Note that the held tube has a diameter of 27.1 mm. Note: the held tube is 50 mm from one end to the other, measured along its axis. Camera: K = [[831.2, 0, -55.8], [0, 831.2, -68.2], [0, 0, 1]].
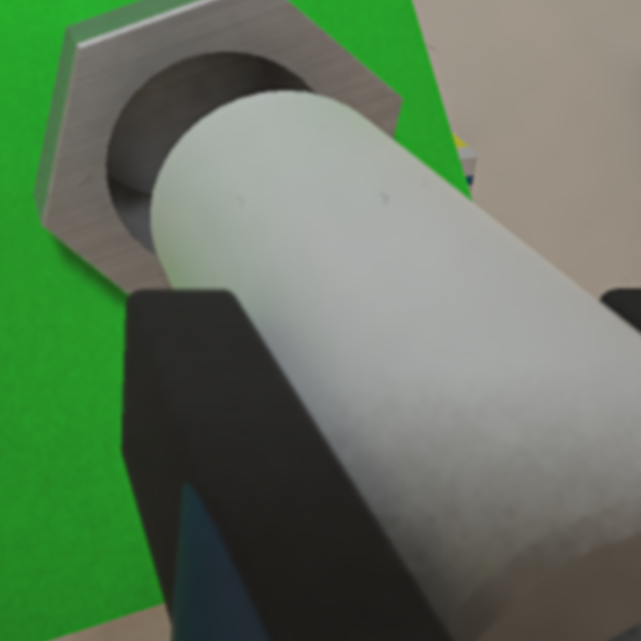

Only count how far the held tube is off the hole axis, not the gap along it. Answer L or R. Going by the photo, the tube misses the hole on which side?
R
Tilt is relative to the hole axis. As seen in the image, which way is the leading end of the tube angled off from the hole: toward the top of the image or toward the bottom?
top
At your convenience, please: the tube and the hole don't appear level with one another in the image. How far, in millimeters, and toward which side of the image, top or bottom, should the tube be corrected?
Toward the top, 0.9 mm
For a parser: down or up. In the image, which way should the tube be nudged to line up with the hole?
up
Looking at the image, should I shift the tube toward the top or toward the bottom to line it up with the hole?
Shift it toward the top of the image.
